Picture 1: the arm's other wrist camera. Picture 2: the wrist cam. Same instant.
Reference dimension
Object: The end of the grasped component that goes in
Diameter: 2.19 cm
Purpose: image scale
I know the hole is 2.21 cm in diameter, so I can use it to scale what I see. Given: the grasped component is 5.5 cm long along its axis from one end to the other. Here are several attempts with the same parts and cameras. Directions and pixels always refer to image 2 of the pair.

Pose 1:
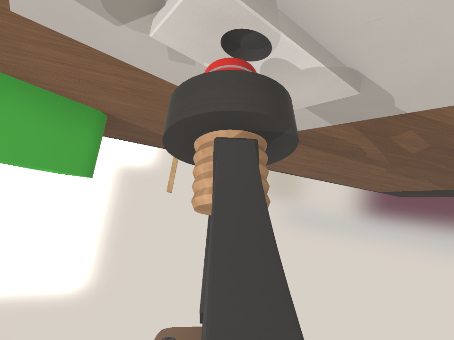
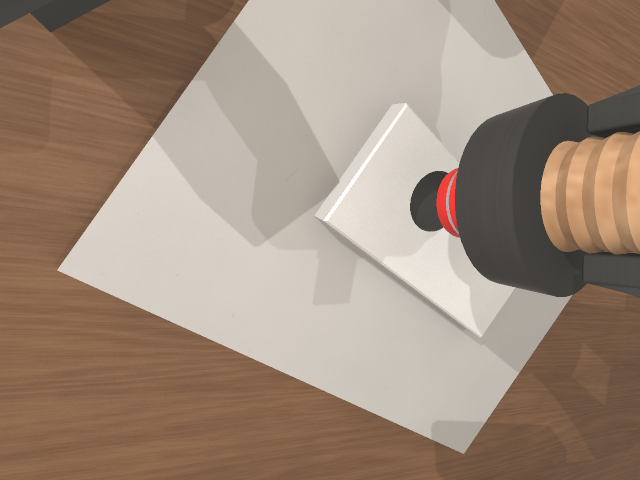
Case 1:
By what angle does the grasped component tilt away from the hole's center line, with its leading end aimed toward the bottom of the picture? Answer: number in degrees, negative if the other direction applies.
+14
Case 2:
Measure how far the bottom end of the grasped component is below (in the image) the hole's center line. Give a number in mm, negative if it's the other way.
-1.4
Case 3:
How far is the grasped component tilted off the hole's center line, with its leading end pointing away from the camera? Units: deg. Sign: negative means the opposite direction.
-7
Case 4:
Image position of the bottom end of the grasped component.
(459, 203)
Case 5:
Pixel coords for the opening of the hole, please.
(435, 201)
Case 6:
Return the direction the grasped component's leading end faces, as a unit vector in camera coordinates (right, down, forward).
[-0.53, -0.04, 0.85]
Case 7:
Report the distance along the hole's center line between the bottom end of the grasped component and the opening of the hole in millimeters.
15.7 mm

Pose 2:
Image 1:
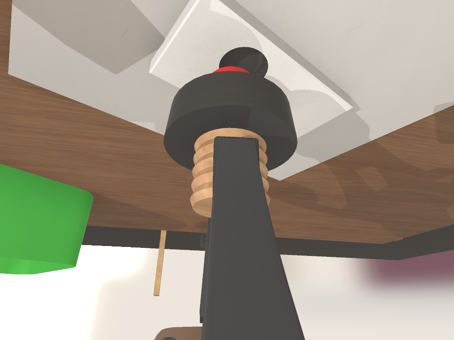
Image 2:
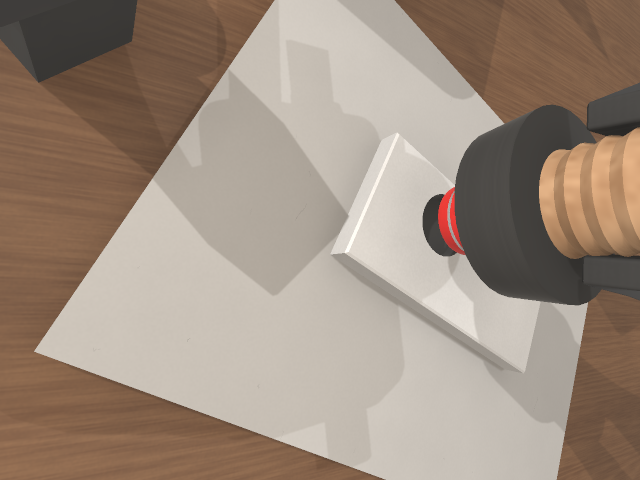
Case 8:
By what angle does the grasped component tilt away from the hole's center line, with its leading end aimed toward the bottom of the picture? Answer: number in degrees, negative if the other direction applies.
0
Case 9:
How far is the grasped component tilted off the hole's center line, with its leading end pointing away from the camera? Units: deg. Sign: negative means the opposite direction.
0
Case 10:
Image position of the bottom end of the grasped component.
(461, 220)
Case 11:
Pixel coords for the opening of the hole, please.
(445, 225)
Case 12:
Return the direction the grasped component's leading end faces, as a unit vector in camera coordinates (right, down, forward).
[-0.51, 0.09, 0.86]
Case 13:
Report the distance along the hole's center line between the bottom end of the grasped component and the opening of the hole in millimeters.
11.2 mm

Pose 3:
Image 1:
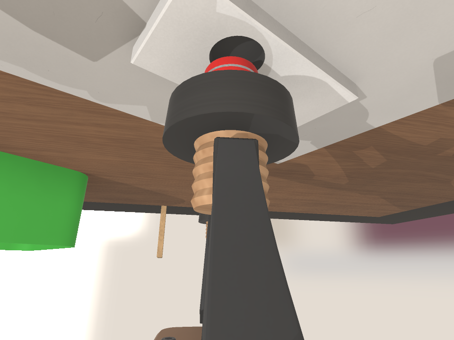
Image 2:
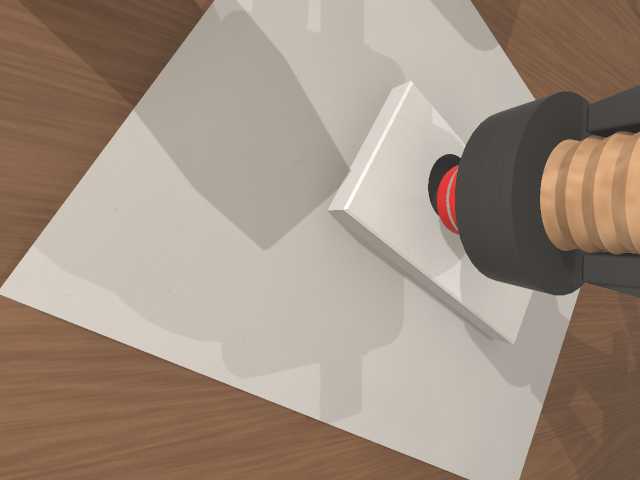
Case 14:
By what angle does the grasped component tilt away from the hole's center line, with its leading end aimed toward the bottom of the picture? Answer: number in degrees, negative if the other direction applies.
-1
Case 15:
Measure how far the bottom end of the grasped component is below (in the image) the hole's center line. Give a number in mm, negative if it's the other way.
+4.1
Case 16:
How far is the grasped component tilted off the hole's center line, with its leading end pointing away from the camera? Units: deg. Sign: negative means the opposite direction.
0
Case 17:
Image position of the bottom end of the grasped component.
(459, 200)
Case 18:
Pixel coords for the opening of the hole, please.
(451, 188)
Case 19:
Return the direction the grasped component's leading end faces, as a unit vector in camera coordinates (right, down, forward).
[-0.52, -0.06, 0.85]
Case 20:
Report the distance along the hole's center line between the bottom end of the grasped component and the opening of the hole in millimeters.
4.6 mm

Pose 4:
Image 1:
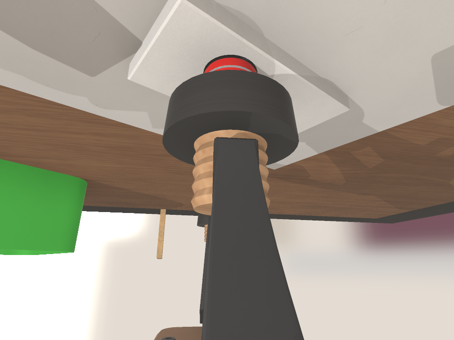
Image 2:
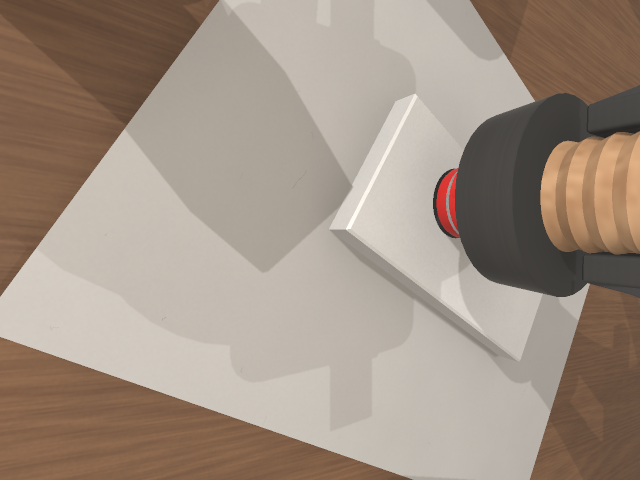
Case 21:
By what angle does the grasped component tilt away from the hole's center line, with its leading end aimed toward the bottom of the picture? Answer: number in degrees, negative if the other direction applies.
0
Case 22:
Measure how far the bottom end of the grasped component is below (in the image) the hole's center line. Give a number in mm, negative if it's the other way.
-0.1
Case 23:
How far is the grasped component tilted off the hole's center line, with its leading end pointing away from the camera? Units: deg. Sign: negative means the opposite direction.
0
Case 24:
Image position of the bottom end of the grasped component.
(459, 203)
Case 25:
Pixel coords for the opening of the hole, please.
(456, 203)
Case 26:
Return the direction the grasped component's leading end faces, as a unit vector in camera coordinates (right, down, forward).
[-0.53, -0.04, 0.85]
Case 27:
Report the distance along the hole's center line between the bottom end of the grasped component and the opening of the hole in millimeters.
0.8 mm

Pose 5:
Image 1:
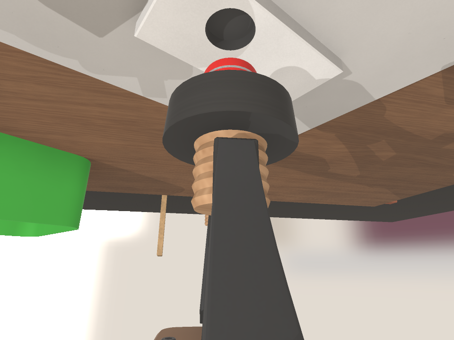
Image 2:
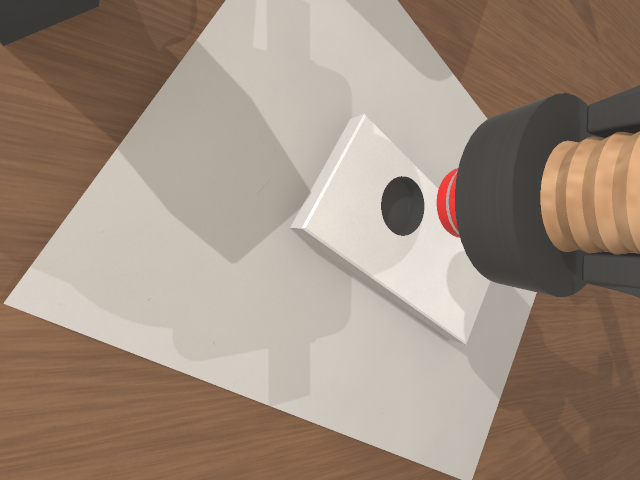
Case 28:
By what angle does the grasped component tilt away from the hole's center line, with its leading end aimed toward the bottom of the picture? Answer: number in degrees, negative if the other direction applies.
0
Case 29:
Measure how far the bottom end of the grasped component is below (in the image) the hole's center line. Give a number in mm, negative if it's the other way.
0.0
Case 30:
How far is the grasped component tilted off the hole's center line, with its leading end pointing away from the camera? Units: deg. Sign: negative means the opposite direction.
0
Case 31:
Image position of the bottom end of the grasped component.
(459, 203)
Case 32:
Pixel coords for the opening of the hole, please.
(403, 206)
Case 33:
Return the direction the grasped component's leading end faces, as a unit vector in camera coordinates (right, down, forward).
[-0.53, -0.04, 0.85]
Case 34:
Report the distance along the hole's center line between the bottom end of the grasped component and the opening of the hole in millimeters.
24.2 mm

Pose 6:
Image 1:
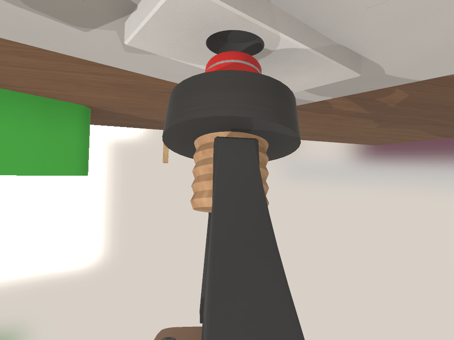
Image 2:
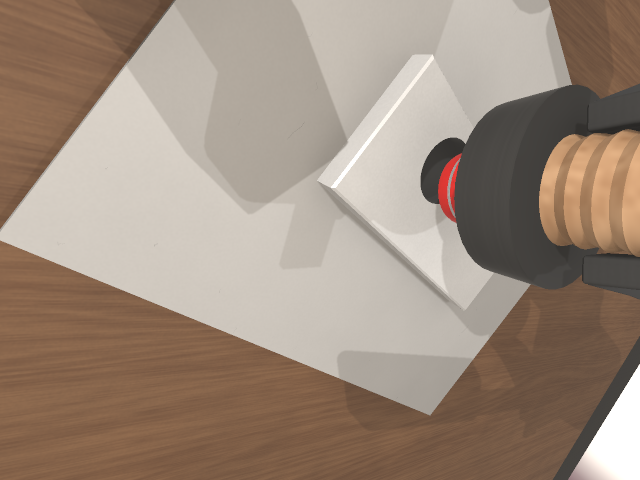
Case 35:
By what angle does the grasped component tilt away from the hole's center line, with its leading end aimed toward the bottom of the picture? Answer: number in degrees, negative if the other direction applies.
+14
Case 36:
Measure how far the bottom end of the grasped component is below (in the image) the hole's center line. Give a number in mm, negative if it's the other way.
+3.5
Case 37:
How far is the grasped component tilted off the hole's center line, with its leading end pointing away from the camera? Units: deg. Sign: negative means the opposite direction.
+3
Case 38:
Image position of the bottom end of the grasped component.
(461, 188)
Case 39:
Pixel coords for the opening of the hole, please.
(445, 171)
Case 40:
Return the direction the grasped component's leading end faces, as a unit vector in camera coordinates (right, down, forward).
[-0.51, -0.14, 0.85]
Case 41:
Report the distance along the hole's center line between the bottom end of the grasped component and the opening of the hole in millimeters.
7.7 mm
